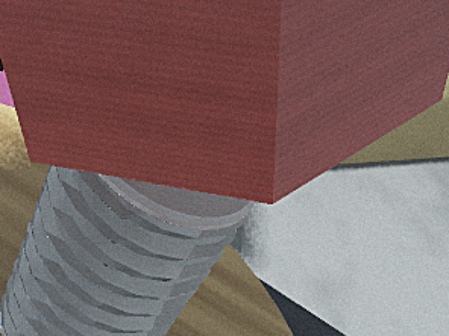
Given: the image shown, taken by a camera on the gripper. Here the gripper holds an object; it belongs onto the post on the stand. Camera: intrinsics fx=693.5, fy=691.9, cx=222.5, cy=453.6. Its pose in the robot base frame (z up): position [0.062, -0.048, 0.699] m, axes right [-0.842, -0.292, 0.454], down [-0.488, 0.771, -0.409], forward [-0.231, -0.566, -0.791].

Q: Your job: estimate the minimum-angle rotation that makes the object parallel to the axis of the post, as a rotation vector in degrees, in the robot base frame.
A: [3, -29, 0]

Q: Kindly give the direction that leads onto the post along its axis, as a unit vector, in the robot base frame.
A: [0.00, 0.00, -1.00]

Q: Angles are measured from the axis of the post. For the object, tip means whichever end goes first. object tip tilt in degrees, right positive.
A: 29

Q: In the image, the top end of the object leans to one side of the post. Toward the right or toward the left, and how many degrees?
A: Toward the left, 29°

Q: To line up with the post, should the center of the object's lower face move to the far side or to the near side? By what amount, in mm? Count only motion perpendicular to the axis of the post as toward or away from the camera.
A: far side, 1.8 mm

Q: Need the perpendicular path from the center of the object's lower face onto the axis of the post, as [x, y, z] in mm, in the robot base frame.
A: [0.6, -1.8, 0.0]

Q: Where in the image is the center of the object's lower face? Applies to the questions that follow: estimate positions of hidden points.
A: (216, 71)

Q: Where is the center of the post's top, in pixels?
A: (174, 140)

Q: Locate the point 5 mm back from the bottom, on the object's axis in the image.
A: (215, 17)

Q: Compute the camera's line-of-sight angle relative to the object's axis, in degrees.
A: 63°

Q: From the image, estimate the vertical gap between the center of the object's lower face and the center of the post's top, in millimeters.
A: 10.7 mm

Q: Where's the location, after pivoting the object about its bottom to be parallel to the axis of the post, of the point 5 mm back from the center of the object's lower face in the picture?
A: (240, 26)

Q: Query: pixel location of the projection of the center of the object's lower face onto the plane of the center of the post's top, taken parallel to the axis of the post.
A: (174, 151)
